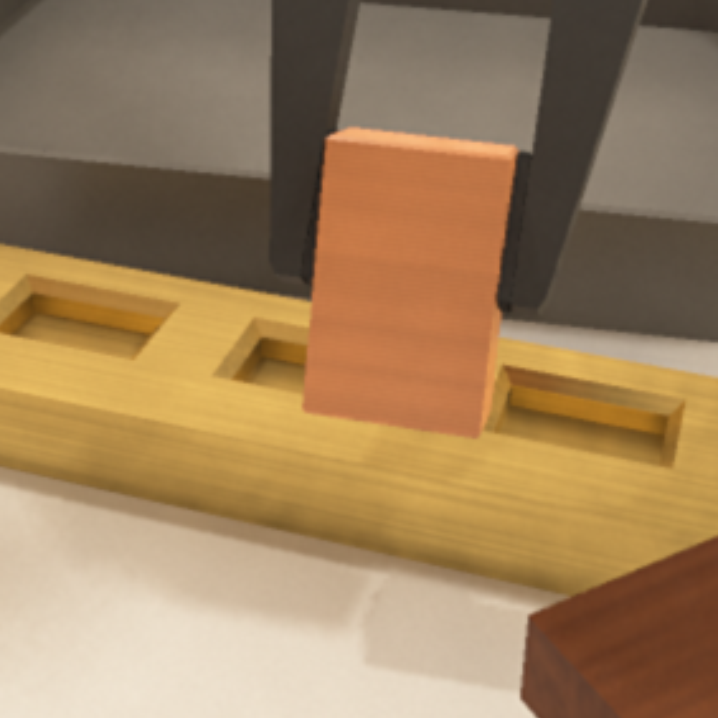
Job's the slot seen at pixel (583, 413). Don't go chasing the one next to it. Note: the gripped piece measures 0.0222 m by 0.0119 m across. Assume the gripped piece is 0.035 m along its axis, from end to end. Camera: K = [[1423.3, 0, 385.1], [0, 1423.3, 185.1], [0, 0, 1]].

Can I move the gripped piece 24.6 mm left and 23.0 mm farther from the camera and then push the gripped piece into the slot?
No. That move goes the wrong way. Swing the gripped piece's upper end 19 degrees closer to the camera, pivoting on its tip. Turn it 5 degrees clockwise, as seen from its upper end. Move the gripped piece 24.6 mm right and 23.0 mm farther from the camera. Then slide it straight in.
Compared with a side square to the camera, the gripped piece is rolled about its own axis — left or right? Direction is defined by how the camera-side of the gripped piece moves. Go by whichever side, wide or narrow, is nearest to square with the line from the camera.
Left
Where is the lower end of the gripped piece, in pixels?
(398, 413)
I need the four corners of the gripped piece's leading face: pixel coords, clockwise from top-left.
(326, 390), (486, 414), (475, 438), (306, 413)
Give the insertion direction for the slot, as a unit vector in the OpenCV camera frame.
[-0.03, 0.89, 0.45]
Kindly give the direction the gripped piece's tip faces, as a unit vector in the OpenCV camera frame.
[-0.10, 0.99, 0.14]
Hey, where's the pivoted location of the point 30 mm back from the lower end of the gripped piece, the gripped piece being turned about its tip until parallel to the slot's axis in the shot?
(406, 202)
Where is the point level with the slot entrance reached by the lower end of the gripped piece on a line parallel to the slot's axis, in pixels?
(394, 499)
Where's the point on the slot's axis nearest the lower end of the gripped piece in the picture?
(592, 333)
